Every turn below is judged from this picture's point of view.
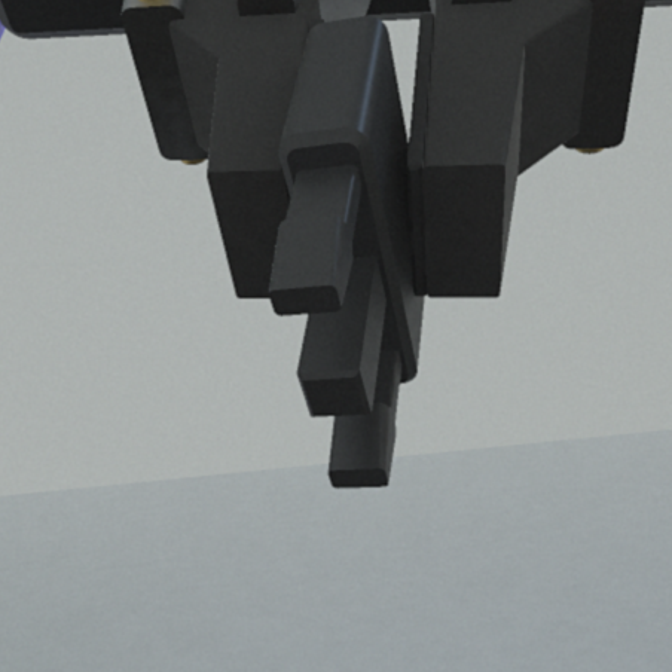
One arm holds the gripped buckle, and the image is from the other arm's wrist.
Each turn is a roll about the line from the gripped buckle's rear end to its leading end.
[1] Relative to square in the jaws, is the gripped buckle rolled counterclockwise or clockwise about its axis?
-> counterclockwise
